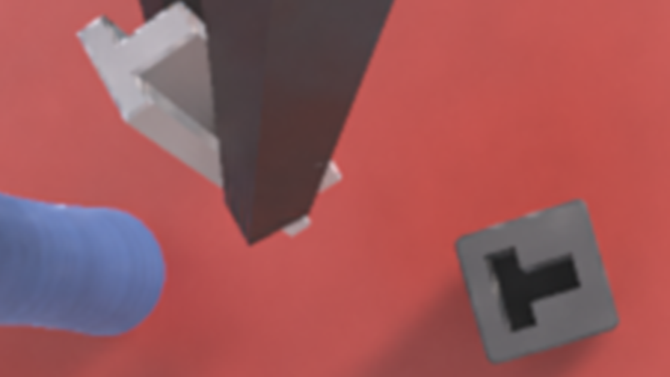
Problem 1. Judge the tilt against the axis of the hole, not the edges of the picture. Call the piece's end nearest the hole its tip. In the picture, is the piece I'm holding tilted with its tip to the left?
No
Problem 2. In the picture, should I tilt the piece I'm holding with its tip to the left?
Yes
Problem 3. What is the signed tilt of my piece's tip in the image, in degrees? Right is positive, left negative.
2°
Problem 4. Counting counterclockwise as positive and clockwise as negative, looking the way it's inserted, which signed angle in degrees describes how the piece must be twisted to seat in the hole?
-14°
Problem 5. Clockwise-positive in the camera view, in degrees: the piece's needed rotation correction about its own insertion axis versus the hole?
14°
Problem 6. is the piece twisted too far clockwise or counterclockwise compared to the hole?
counterclockwise
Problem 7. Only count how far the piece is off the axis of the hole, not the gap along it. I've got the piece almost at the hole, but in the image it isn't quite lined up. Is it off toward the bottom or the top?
top
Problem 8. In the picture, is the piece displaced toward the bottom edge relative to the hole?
No
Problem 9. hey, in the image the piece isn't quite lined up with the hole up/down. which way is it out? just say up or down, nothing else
up
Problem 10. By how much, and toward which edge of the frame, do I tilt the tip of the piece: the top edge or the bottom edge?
5° toward the top edge
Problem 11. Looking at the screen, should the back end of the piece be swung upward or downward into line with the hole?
downward
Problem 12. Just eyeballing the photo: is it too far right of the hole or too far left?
It's too far left.
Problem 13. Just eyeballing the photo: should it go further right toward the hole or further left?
It should go further right.
